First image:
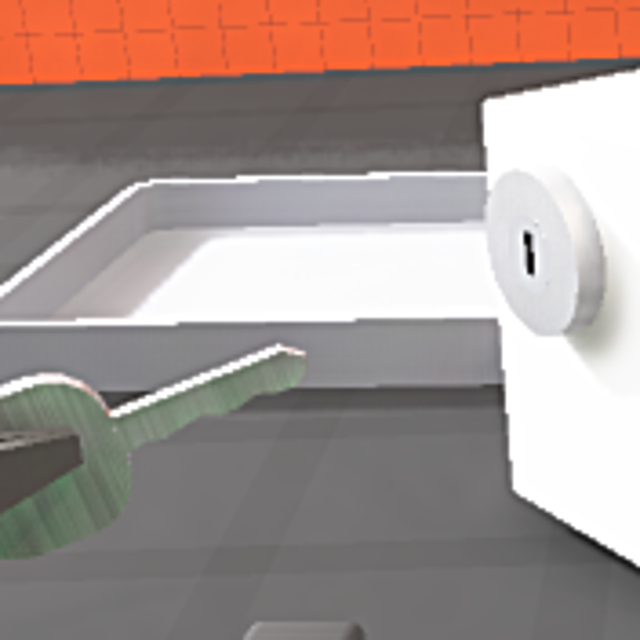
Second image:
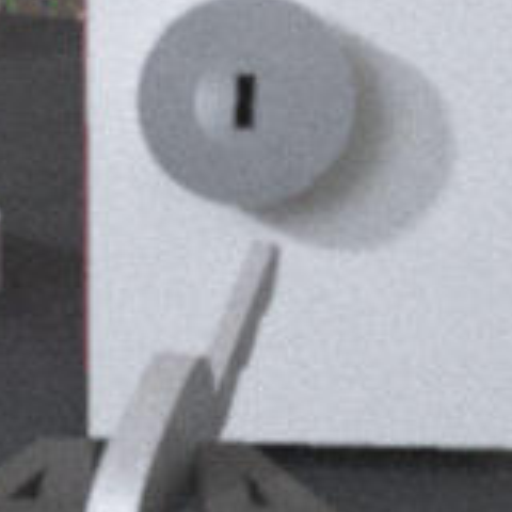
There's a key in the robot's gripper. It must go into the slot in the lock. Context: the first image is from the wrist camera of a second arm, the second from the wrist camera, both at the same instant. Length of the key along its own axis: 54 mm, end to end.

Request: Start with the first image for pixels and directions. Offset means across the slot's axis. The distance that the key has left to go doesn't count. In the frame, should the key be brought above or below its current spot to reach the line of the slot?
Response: Above
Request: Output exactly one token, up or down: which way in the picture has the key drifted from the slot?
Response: down
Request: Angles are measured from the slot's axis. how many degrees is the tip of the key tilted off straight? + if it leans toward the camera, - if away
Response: +20°
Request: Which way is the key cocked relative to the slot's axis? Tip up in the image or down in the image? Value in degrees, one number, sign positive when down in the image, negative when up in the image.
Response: -7
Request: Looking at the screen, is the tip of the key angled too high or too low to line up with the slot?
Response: Too high
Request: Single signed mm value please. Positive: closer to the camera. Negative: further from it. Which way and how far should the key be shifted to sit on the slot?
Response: 3
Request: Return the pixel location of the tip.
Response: (306, 359)
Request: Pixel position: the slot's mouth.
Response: (529, 254)
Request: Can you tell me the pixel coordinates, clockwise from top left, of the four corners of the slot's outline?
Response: (523, 230), (532, 233), (535, 277), (527, 273)
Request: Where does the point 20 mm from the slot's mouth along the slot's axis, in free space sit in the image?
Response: (417, 282)
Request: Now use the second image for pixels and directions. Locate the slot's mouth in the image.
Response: (244, 102)
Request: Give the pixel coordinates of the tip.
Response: (269, 254)
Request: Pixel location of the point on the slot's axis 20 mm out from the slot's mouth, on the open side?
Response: (258, 136)
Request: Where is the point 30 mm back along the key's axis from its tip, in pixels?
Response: (193, 450)
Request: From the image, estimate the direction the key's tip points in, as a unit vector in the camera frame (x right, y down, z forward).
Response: [0.35, -0.45, 0.82]
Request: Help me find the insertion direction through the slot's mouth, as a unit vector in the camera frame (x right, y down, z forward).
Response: [0.08, -0.25, 0.97]
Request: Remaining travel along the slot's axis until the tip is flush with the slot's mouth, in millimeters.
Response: 39 mm
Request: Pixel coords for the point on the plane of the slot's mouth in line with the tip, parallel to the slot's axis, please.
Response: (240, 160)
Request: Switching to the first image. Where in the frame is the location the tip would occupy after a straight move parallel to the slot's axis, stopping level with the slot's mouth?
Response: (532, 299)
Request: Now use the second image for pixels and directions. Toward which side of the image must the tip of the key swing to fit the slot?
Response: Left
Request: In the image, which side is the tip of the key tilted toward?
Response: Right
